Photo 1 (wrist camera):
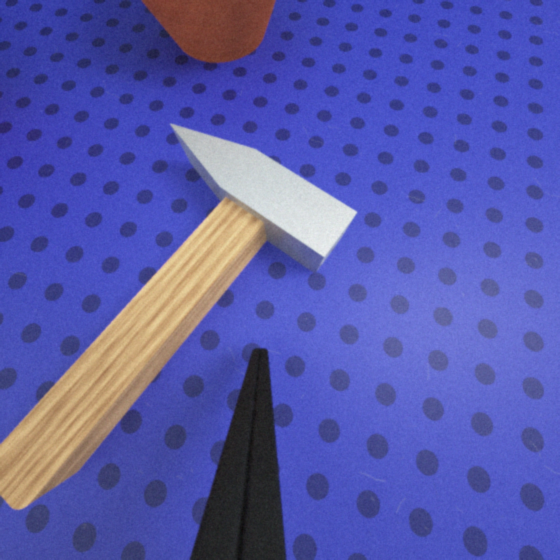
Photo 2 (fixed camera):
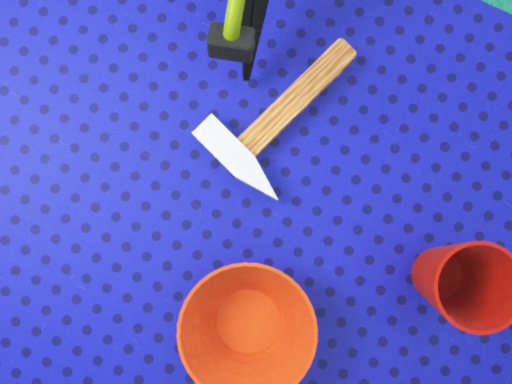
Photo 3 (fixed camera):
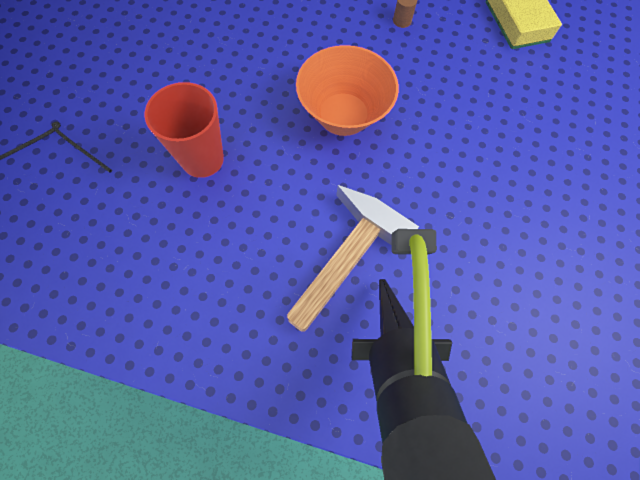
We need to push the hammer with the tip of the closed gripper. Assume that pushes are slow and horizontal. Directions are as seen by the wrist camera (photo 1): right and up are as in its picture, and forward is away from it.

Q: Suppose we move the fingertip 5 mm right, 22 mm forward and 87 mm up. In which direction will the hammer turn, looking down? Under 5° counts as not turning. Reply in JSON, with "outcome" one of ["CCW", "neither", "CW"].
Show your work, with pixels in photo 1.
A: The push goes from [260, 353] to [272, 193].
In photo 1, it goes mostly up.
The center of mass is at [259, 211].
The push's line passes right of the center of mass.
Pushing up, right of the center of mass, turns it counterclockwise.
Answer: {"outcome": "CCW"}
